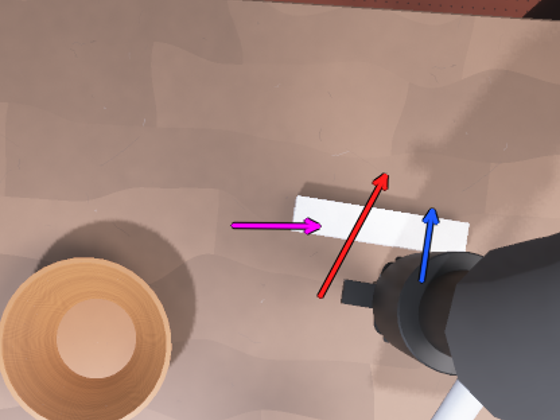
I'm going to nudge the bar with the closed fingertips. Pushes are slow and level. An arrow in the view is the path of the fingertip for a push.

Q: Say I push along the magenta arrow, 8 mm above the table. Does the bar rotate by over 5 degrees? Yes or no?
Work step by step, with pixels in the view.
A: The push goes from (233, 225) to (317, 226).
In the view, it goes mostly right.
The center of mass is at (378, 226).
The push's line passes through the center of mass.
Pushing right, through the center of mass, slides it with almost no turn.
Answer: No
